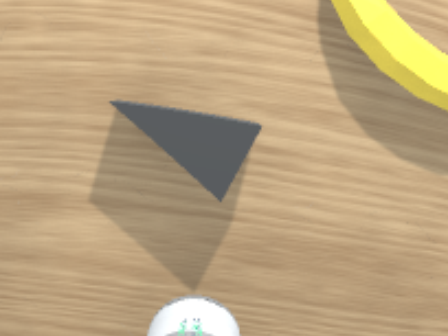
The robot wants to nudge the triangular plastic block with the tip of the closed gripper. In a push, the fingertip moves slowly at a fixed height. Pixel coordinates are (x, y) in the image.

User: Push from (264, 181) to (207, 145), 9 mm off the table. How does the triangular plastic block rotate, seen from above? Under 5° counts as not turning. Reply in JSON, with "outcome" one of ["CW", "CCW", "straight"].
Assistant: {"outcome": "straight"}

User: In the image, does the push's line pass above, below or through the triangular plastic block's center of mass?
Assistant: Through it

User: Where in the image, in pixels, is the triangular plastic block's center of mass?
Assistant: (198, 139)
